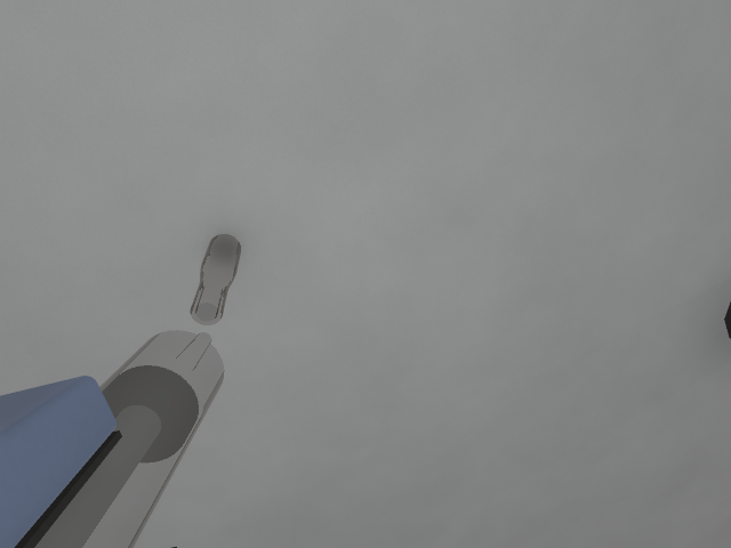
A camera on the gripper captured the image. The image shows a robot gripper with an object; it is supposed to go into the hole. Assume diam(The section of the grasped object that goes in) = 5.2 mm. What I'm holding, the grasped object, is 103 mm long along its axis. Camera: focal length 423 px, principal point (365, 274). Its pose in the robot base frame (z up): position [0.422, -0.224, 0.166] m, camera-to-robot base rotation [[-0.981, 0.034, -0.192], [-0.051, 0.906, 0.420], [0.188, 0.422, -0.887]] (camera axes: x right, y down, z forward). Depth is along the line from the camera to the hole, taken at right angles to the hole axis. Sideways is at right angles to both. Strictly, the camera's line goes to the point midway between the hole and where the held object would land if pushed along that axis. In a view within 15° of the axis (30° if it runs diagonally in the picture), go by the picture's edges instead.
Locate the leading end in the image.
(204, 339)

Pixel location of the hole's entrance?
(206, 312)

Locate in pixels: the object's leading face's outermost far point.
(202, 345)

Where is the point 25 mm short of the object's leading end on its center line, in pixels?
(166, 388)

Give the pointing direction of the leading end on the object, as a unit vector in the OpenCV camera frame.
[-0.03, -0.29, 0.96]

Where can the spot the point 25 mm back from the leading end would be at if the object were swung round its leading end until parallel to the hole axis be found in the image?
(187, 401)

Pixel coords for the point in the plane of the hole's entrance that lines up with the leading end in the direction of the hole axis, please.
(209, 319)

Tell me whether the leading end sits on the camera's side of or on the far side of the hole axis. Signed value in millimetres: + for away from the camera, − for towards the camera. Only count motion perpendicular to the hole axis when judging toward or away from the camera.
2.3

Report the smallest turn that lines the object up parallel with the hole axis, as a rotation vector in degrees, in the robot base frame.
[-8, -9, 0]

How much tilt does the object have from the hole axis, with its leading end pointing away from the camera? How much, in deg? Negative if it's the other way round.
5

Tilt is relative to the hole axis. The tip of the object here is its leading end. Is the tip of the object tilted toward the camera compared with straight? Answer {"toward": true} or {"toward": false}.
{"toward": false}

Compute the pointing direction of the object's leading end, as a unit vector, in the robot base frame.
[-0.16, 0.14, -0.98]

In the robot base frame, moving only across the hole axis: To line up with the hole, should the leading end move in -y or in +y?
-y

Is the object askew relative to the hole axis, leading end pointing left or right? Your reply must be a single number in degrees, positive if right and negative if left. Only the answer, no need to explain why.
11

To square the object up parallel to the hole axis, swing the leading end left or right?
Left
